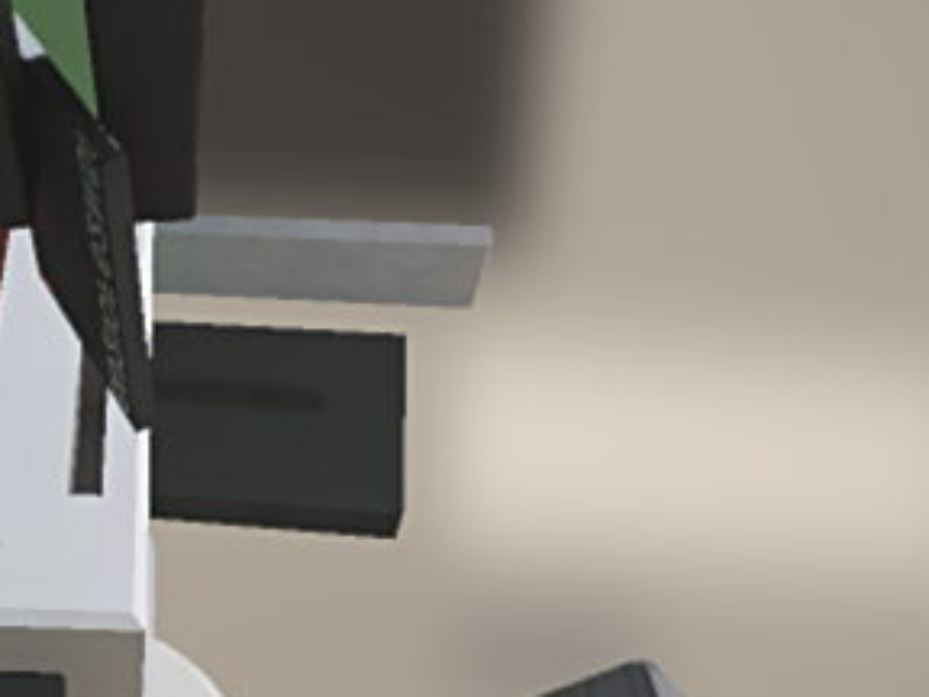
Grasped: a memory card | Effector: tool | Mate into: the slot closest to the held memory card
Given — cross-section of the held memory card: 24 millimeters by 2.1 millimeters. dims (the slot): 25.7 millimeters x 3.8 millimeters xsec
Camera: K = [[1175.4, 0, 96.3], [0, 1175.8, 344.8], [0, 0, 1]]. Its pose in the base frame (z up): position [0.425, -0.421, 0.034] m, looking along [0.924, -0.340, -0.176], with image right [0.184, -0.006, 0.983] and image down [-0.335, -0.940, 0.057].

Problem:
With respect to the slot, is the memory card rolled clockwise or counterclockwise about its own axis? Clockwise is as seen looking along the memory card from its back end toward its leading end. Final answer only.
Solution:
counterclockwise
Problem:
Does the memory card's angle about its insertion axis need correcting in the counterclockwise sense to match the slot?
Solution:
No.
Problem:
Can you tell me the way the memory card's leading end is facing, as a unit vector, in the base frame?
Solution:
[0.48, -0.88, 0.01]
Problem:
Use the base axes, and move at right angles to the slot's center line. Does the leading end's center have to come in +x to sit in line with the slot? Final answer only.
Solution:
yes
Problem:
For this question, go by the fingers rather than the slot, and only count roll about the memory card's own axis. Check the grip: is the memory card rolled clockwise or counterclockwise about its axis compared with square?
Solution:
counterclockwise
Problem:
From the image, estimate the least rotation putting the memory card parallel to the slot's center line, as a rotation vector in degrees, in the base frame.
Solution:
[4, 2, -6]
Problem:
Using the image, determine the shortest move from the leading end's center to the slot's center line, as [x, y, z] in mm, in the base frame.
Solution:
[7.7, 3.4, -1.9]
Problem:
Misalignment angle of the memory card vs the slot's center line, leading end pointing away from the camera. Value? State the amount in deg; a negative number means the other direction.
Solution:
5
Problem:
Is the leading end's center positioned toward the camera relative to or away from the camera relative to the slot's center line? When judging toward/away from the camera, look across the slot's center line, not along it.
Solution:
toward
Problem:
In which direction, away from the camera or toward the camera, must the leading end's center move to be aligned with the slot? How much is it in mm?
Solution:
8.6 mm away
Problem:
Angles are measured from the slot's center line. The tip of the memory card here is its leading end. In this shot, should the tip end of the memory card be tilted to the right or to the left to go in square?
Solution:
It should be tilted to the left.
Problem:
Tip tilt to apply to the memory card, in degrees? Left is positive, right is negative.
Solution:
+6°
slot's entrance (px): [90, 408]
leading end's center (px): [94, 346]
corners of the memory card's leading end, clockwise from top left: [38, 275], [57, 268], [156, 427], [136, 435]
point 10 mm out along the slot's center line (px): [90, 345]
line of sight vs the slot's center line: 44°
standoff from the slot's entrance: 18.0 mm
